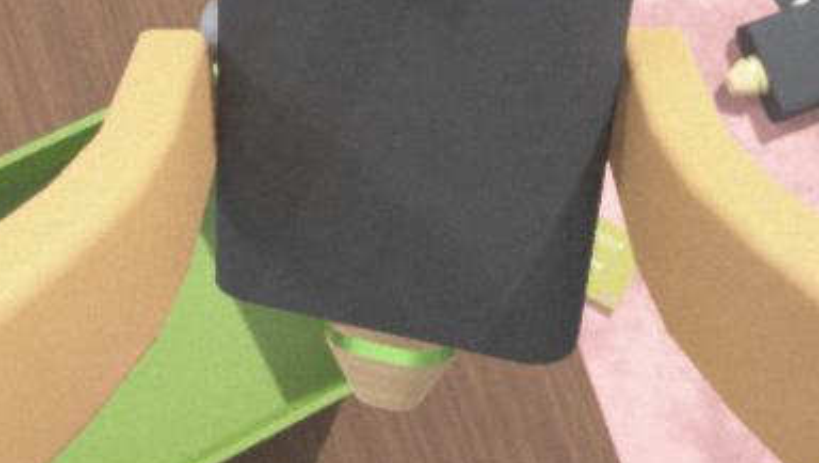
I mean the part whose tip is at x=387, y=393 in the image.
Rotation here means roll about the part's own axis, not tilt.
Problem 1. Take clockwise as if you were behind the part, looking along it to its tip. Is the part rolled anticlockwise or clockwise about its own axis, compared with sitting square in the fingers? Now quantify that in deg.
Clockwise, 16 degrees
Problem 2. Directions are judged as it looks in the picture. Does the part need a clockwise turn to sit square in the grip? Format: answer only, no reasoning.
No
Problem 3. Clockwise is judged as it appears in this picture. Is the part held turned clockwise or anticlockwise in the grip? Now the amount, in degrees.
Clockwise, 16 degrees
